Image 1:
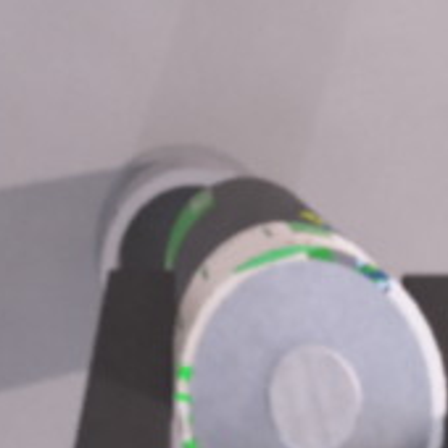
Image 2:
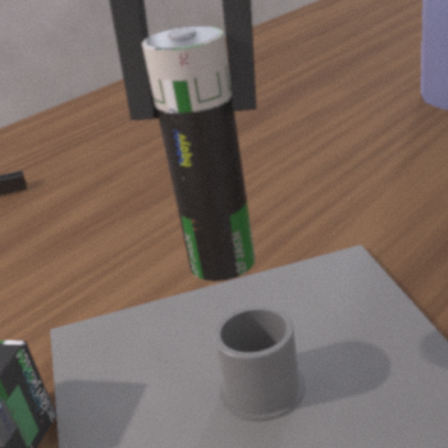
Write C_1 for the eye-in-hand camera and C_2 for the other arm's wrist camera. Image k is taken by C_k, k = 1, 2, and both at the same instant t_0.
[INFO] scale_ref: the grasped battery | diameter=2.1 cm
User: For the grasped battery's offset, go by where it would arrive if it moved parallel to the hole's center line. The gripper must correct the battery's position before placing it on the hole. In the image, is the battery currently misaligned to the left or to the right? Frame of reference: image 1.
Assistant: To the right

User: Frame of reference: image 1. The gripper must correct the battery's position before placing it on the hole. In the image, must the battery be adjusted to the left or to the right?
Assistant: To the left

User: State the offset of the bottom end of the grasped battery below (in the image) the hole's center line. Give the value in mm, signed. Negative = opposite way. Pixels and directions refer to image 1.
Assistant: -4.7

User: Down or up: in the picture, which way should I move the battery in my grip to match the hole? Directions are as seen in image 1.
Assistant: down

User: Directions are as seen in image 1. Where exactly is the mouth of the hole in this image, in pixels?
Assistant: (193, 270)

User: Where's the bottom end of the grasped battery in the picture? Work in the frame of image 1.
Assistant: (247, 265)

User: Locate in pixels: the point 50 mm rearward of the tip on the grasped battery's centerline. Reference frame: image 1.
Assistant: (286, 344)

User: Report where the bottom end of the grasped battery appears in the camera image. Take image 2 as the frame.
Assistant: (222, 263)

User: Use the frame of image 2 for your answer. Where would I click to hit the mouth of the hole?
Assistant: (253, 330)

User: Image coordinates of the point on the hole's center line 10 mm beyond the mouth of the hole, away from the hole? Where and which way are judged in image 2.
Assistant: (249, 307)

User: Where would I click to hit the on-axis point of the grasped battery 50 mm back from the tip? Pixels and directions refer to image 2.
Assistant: (196, 111)

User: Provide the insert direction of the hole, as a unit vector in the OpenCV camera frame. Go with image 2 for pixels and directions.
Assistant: [0.10, 0.82, 0.57]

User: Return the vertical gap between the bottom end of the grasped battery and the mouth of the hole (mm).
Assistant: 32.3 mm

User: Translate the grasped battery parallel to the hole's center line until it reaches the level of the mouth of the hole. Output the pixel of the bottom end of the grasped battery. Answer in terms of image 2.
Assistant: (236, 340)

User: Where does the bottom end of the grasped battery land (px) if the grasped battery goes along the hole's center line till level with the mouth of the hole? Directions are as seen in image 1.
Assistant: (232, 235)
